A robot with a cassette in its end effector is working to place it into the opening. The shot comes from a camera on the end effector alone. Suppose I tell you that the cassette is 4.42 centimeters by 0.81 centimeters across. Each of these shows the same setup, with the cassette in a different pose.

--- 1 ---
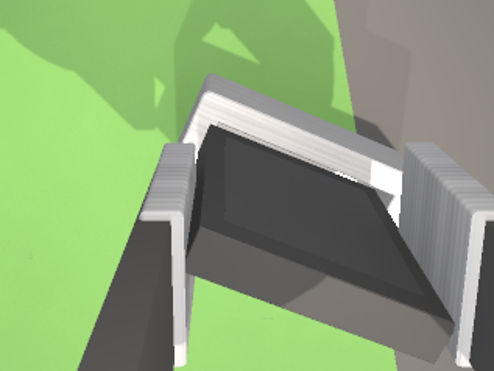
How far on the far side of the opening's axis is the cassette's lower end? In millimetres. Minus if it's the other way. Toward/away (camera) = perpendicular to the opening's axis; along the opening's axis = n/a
-3.7
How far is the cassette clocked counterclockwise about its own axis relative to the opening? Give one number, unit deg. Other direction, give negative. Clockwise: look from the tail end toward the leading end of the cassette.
1
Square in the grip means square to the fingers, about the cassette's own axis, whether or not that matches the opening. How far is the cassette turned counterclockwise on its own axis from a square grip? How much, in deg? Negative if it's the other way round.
-23
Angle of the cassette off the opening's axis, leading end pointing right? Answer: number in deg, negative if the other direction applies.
0
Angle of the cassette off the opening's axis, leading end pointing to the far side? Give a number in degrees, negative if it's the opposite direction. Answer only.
-1
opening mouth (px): (298, 181)
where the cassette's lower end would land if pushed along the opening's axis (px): (286, 170)
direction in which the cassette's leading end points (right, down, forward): [0.00, -0.24, 0.97]

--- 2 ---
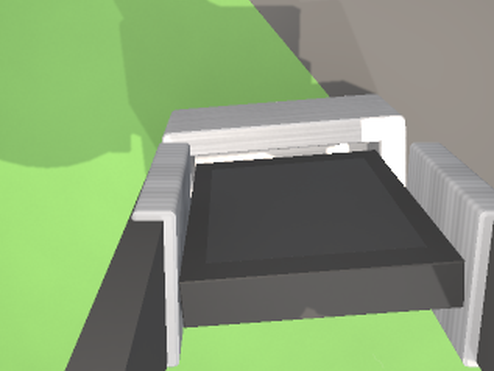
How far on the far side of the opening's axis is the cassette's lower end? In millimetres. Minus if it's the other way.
-1.1
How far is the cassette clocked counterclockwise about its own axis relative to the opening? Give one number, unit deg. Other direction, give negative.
0
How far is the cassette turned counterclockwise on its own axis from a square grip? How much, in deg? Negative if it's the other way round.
5
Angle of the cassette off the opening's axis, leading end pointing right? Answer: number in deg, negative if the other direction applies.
0
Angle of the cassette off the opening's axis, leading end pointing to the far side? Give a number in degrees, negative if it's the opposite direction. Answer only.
0
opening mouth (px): (285, 171)
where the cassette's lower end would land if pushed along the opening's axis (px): (285, 167)
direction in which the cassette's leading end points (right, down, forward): [0.00, -0.22, 0.97]

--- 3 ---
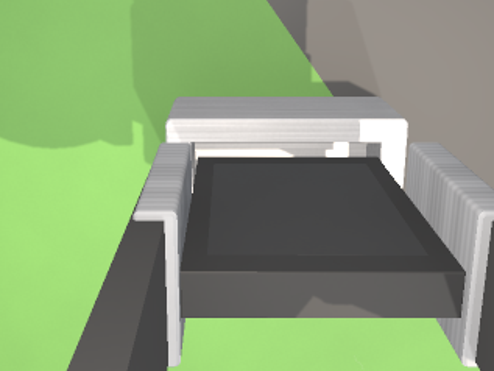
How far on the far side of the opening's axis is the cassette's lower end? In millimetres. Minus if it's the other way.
0.1
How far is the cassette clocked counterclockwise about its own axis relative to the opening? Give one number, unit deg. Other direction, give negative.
0
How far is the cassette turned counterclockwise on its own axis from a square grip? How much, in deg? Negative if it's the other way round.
0
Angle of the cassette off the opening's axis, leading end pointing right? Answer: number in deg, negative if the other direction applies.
0
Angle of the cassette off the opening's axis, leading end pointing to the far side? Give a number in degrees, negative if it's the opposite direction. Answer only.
0
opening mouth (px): (285, 165)
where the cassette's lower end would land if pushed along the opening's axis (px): (285, 165)
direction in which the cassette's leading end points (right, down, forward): [0.00, -0.23, 0.97]

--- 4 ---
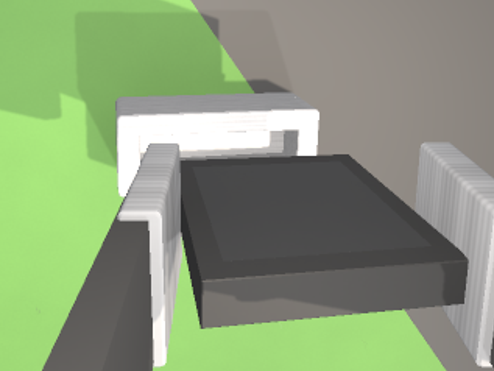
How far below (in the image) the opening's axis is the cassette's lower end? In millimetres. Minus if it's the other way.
-4.6
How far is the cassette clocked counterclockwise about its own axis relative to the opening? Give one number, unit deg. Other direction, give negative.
0
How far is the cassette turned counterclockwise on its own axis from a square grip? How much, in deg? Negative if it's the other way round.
-2
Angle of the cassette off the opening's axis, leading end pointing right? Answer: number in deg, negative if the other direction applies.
2
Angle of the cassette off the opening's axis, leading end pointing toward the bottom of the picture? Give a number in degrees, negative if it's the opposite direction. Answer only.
0
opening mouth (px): (221, 152)
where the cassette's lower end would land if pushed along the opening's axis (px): (235, 136)
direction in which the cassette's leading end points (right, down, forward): [-0.18, -0.22, 0.96]
